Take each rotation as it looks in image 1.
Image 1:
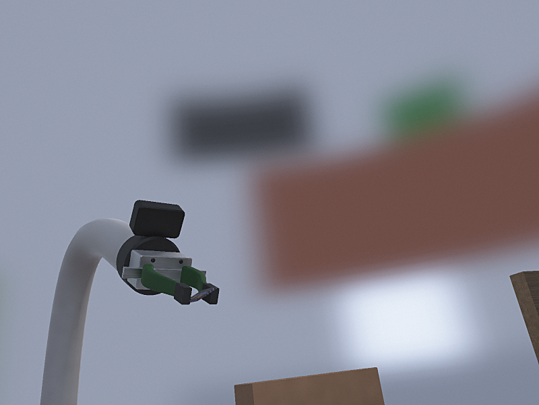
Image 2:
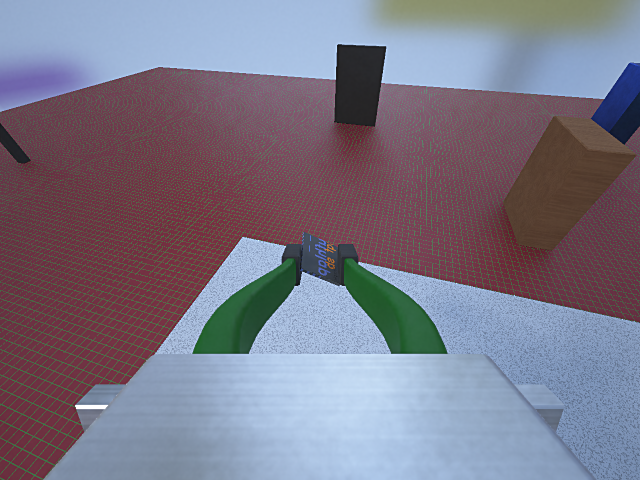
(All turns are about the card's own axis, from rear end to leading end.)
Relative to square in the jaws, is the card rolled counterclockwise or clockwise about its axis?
counterclockwise
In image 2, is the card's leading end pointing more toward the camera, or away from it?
away
